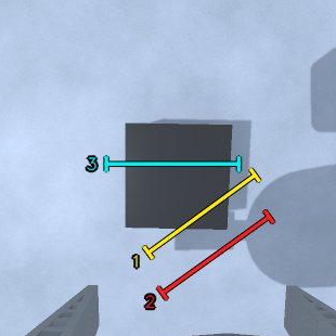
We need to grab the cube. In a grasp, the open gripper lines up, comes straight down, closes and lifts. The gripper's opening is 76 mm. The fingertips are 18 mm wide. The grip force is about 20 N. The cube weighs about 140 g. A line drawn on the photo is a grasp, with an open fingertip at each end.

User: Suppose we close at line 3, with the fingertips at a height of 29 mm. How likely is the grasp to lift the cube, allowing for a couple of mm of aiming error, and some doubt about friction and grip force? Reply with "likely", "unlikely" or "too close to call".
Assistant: likely
